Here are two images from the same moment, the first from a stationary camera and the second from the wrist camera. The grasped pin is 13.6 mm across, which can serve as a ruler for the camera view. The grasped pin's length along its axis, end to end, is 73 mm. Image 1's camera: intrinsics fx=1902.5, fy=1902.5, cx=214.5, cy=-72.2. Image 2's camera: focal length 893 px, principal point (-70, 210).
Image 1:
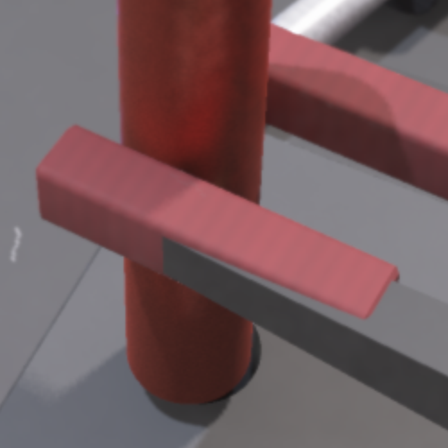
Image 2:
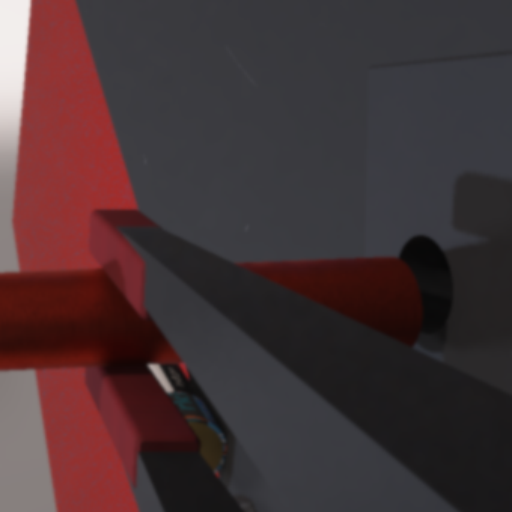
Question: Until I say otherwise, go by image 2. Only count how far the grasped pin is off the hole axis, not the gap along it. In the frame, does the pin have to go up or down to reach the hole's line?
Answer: It has to go up in the frame.
